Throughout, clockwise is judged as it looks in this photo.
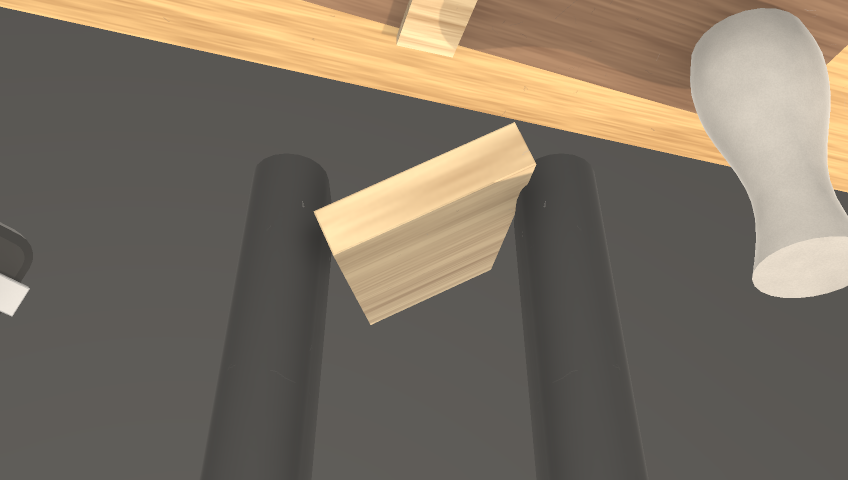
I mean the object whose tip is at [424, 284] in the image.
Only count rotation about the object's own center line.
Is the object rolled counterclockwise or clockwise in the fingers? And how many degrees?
counterclockwise, 25°
